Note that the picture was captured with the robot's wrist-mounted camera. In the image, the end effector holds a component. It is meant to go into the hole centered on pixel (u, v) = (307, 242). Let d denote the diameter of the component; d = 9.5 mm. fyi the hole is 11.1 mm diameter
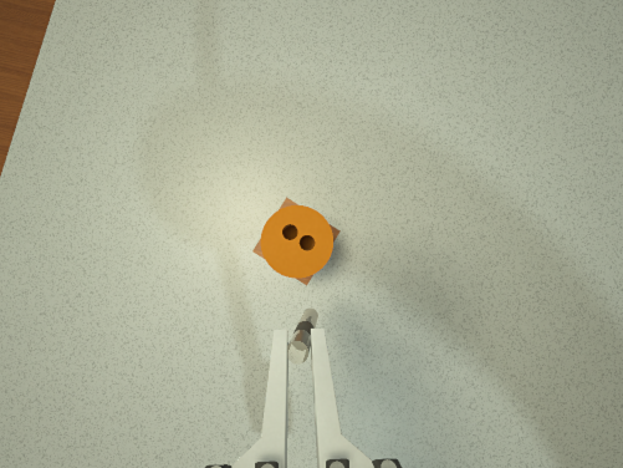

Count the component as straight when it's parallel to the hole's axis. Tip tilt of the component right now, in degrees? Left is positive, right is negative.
-8°
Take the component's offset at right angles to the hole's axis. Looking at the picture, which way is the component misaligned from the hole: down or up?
Down
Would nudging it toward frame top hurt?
No
